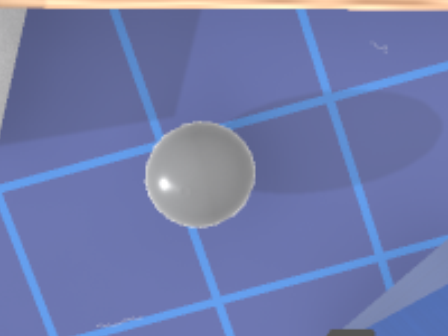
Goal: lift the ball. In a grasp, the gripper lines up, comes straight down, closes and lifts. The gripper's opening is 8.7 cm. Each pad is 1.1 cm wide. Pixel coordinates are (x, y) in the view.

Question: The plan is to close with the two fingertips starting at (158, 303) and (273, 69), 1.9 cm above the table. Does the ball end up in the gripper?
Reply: Yes.
